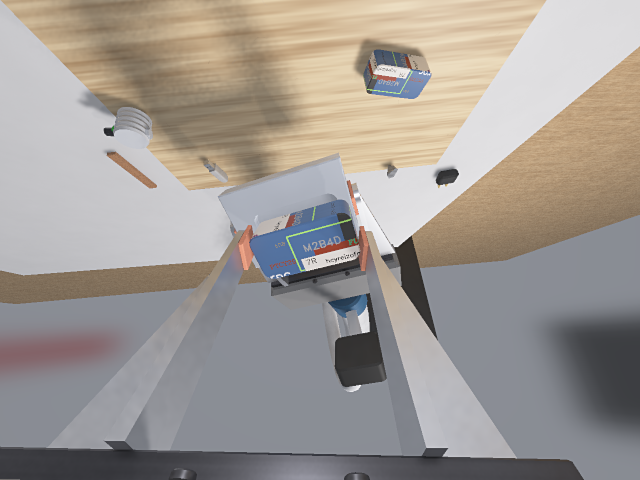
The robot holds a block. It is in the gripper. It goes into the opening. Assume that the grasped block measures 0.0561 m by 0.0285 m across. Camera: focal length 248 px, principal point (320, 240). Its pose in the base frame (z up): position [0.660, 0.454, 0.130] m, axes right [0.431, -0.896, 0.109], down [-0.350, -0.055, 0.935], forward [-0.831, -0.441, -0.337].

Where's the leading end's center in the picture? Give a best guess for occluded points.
(307, 231)
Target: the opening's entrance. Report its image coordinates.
(299, 224)
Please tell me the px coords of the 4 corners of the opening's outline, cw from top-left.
(251, 216), (335, 191), (347, 232), (269, 253)
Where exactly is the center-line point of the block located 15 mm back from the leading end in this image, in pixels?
(305, 243)
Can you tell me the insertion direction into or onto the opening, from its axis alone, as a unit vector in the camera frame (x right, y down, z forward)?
[0.04, -0.48, 0.88]
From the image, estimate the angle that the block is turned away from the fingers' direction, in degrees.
4.1
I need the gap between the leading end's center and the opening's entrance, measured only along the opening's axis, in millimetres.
19
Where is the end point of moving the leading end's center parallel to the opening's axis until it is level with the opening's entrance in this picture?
(310, 218)
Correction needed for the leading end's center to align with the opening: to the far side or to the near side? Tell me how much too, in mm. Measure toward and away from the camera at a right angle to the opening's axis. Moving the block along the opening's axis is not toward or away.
6 mm to the far side
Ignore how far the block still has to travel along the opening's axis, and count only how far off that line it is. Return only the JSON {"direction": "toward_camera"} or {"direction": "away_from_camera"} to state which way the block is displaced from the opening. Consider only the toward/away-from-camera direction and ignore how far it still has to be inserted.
{"direction": "toward_camera"}
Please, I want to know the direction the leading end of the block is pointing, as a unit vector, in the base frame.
[-0.54, -0.40, -0.74]
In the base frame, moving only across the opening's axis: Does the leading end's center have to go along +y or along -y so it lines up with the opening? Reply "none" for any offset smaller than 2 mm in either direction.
+y
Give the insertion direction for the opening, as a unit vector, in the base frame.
[-0.54, -0.40, -0.74]
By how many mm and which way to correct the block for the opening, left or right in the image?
6 mm left
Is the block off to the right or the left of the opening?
It's off to the right.
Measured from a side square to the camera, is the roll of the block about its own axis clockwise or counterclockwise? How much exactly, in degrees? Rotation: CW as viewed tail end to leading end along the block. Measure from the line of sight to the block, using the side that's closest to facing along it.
29.0 deg counterclockwise
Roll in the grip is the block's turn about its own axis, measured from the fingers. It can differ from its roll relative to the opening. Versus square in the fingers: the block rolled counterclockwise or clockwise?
counterclockwise
